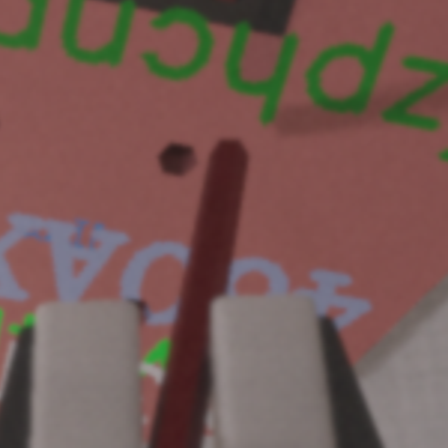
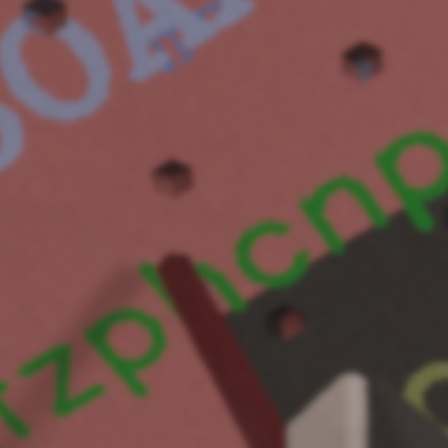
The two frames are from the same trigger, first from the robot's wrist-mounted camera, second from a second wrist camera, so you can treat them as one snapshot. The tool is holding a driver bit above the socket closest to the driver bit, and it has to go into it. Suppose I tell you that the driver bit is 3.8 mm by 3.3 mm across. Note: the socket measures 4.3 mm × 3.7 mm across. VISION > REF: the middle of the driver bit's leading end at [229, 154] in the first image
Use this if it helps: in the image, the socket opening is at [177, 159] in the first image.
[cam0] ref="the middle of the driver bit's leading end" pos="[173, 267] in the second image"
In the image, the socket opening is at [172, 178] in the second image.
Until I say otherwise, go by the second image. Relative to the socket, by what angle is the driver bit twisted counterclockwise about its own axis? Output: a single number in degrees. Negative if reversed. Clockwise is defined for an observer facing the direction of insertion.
15
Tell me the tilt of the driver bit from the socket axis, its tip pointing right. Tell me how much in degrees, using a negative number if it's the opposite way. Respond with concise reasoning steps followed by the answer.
Tip at [173, 267]
20 mm back along its center line: [239, 388]
If it were straight, that would be at [196, 398]
The difference has a component of 44.0 px right
At about 12.15 px/mm, that's 44.0 / 12.15 = 3.6 mm
Its rear end leans asin(3.6 / 20) = 10° that way, so its tip points left
So: -10
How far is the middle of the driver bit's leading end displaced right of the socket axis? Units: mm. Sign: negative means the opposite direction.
-1.3
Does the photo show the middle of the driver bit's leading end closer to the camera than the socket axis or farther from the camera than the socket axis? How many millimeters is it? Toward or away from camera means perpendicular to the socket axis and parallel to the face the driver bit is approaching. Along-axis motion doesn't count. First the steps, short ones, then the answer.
The second image: tip at [173, 267], socket at [172, 178]
The first image: tip at [229, 154], socket at [177, 159]
Let g be the gap along the axis, d the offset away from the second image's camera, and s the offset to the right in the second image
s ≈ -1.3 mm
In the second image it looks 7.8 mm out along the axis: 0.51 g + 0.86 d + 0.01 s = 7.8
In the first image it looks -0.2 mm out along the axis: 0.52 g - 0.63 d - 0.58 s = -0.2
Solving: g = 5.3 mm, d = 5.9 mm
So: 5.9 mm farther
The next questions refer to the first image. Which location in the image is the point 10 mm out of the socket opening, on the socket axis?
[181, 214]
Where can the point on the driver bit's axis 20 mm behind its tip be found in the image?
[211, 252]
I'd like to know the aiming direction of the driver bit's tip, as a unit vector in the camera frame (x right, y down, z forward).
[0.17, -0.48, 0.86]
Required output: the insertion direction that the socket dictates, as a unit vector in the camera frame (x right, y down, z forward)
[0.03, -0.58, 0.82]
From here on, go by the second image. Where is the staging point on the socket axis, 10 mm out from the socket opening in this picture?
[183, 236]
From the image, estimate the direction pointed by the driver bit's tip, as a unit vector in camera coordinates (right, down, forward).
[-0.33, -0.57, 0.75]
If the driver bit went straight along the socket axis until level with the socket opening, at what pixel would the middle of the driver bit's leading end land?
[168, 236]
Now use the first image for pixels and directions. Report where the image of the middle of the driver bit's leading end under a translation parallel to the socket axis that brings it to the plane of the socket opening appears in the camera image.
[226, 125]
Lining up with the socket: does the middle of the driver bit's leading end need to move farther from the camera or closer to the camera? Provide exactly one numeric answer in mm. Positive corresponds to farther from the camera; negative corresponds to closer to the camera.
3.3
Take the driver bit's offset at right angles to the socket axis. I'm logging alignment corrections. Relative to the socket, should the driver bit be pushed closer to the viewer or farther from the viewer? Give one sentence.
It should be pushed farther from the viewer.
